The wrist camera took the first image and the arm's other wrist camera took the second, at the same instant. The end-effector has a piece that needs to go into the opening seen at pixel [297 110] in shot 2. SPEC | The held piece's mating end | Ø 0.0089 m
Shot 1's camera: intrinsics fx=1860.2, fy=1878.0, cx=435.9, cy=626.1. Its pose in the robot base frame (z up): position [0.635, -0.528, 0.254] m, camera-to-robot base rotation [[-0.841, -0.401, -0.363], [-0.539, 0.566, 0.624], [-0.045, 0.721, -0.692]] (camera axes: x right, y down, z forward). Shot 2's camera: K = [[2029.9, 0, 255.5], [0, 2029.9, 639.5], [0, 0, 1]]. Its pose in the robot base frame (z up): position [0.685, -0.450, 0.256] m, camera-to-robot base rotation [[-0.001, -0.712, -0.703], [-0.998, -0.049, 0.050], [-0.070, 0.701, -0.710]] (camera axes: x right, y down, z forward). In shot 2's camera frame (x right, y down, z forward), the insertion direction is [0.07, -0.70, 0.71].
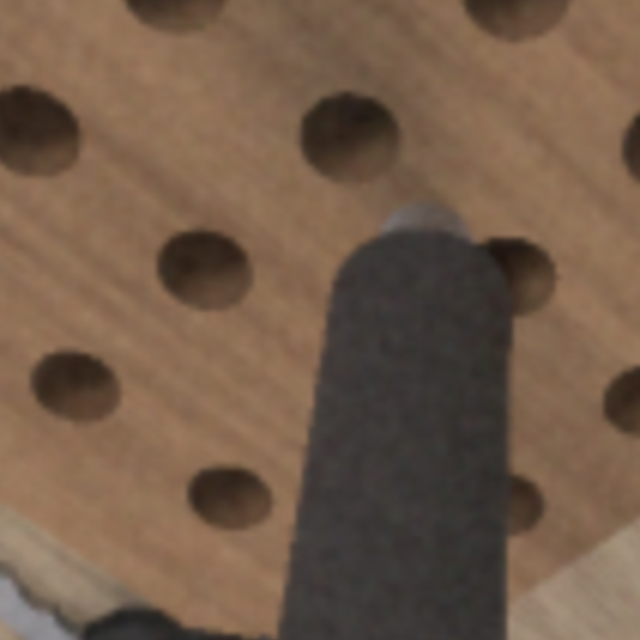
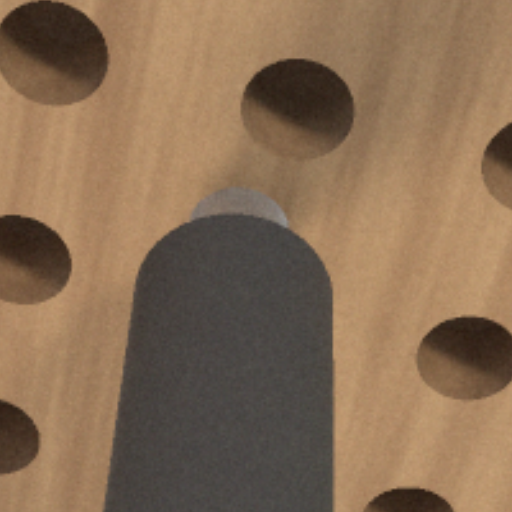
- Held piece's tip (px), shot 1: (426, 242)
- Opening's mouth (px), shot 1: (350, 139)
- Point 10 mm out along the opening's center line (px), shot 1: (341, 202)
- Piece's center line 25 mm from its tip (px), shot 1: (412, 403)
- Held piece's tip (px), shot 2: (238, 229)
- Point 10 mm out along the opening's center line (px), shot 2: (290, 175)
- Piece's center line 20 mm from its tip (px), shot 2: (229, 365)
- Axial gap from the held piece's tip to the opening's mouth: 0.6 mm
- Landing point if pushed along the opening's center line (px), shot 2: (239, 225)
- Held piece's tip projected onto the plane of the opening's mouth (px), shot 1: (426, 238)
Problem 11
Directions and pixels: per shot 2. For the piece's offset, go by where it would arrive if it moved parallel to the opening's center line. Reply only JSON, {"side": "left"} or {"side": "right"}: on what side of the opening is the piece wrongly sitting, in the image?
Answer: {"side": "left"}
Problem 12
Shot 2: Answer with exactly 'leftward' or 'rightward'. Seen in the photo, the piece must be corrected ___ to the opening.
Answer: rightward
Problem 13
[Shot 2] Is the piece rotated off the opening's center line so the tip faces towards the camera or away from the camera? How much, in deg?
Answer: 2° away
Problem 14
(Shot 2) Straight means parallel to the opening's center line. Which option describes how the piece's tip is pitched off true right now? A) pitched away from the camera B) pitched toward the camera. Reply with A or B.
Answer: A
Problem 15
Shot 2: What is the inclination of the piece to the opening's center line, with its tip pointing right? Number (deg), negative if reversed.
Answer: -2
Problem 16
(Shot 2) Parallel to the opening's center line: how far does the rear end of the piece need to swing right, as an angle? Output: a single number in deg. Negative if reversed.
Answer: -2
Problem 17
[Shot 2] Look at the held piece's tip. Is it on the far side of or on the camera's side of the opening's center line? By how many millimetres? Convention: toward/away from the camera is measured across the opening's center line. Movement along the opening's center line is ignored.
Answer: 11.8 mm to the far side
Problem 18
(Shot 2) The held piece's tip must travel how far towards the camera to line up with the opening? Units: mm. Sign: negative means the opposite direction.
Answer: 11.8
